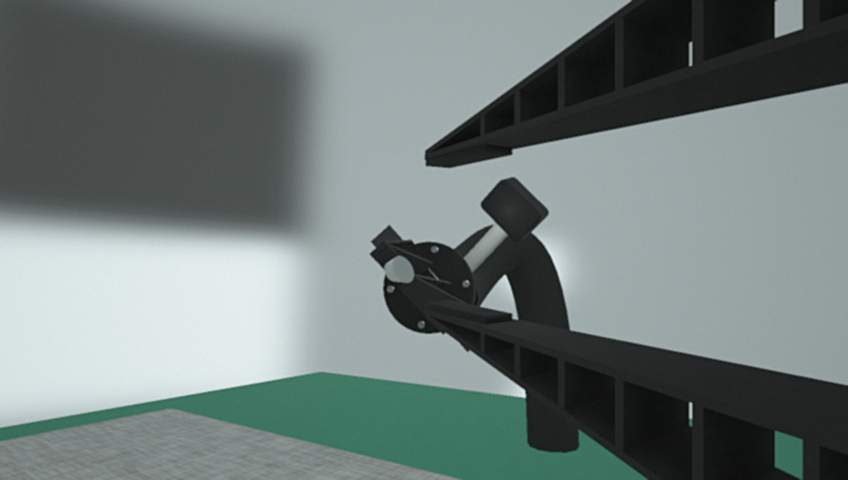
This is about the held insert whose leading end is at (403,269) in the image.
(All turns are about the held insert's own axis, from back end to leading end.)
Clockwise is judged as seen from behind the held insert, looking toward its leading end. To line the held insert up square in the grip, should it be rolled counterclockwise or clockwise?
clockwise

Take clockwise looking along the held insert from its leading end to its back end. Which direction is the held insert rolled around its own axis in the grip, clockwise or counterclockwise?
clockwise
